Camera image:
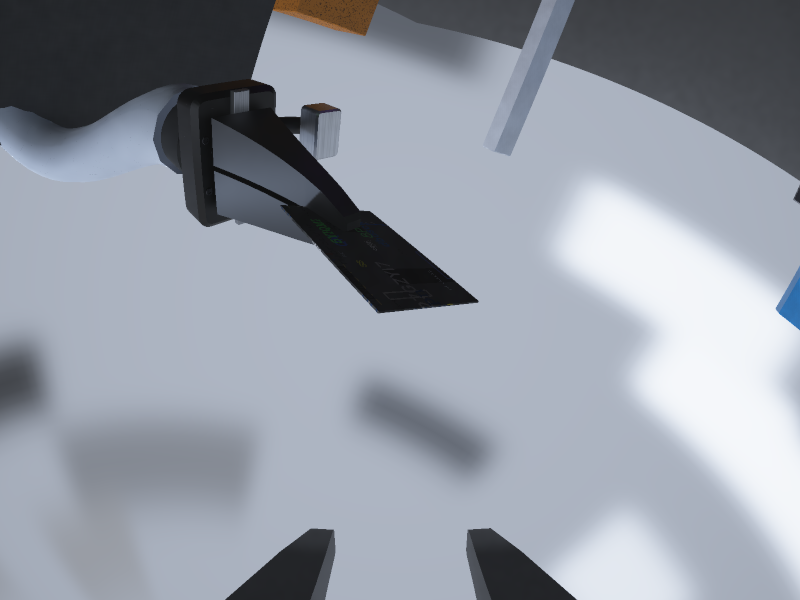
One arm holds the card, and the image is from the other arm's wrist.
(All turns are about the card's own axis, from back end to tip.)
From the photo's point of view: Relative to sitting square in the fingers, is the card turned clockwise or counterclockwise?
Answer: Clockwise
